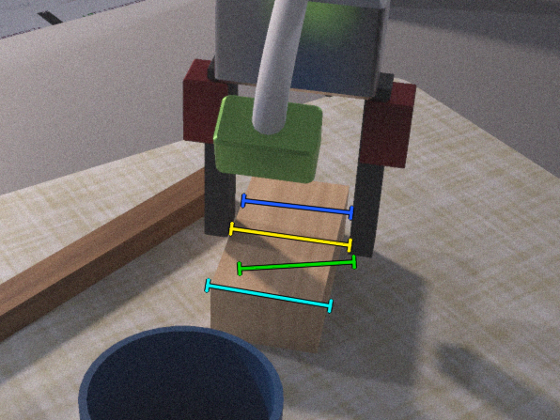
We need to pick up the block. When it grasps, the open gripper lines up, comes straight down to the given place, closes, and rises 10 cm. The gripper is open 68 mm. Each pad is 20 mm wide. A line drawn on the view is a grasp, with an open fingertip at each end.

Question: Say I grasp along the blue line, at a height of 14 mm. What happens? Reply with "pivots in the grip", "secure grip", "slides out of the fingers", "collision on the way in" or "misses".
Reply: secure grip
